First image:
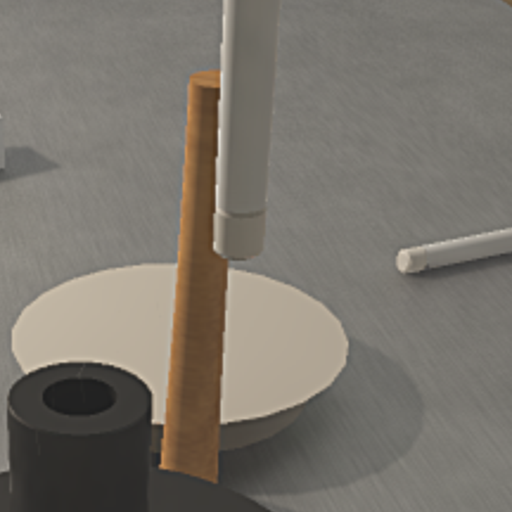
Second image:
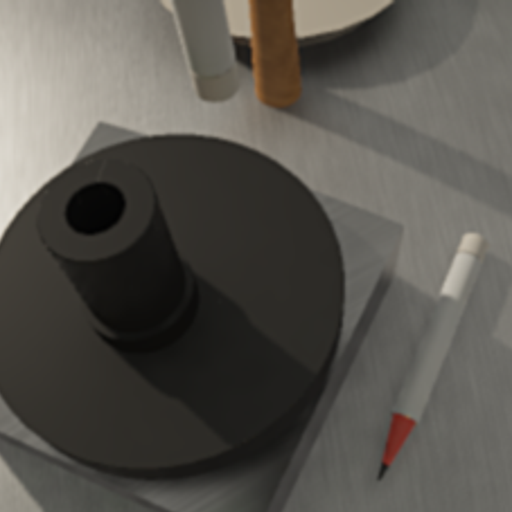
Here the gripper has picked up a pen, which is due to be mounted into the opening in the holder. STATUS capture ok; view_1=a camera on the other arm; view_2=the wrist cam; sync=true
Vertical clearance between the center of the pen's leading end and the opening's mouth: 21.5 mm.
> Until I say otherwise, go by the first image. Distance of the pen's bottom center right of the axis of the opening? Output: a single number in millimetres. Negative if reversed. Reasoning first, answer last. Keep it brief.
Bottom at (238, 252), opening at (79, 396)
Gap along the axis ≈ 21.5 mm
Pushed straight in, it lands at (229, 357)
Its miss has a component of 147.8 px right
Scale that way ≈ 5.3 px/mm
Offset = 147.8 / 5.3 = 27.9 mm
Final answer: 27.9
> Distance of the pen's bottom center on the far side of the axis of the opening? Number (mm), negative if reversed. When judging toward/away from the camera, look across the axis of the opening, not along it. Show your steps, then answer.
The first image: bottom at (238, 252), opening at (79, 396)
The second image: bottom at (218, 88), opening at (95, 208)
Let g be the gap along the axis, d the offset away from the first image's camera, and s the offset to the right in the first image
s ≈ 27.9 mm
In the first image it looks 25.9 mm out along the axis: 0.86 g + 0.51 d - 0.03 s = 25.9
In the second image it looks 32.3 mm across the axis (right is positive): 0.53 d + 0.85 s = 32.3
Solving: g = 21.5 mm, d = 16.2 mm
Final answer: 16.2
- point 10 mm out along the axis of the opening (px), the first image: (79, 348)
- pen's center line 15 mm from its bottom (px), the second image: (206, 39)
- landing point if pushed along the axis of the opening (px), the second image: (229, 147)
